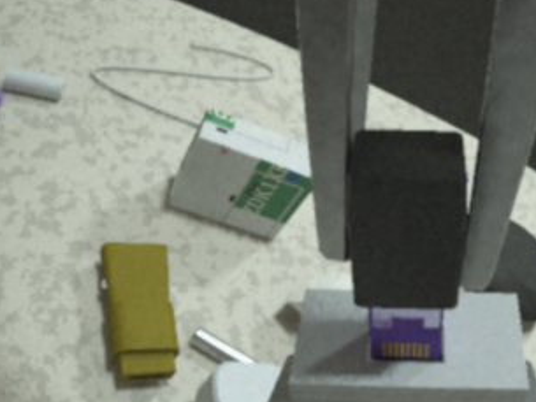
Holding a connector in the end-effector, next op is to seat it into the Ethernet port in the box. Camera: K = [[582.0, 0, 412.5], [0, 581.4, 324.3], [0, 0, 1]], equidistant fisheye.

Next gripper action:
It's lined up and straight, so slide it straight in.
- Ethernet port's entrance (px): (406, 343)
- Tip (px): (405, 342)
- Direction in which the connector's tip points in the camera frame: [-0.02, 0.65, 0.76]
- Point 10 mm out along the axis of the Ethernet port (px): (407, 304)

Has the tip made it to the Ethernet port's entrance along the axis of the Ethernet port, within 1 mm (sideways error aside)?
Yes
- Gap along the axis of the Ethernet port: 0.2 mm
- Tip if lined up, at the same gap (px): (406, 343)
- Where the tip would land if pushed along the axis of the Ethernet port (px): (405, 343)
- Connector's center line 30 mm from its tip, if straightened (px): (408, 201)
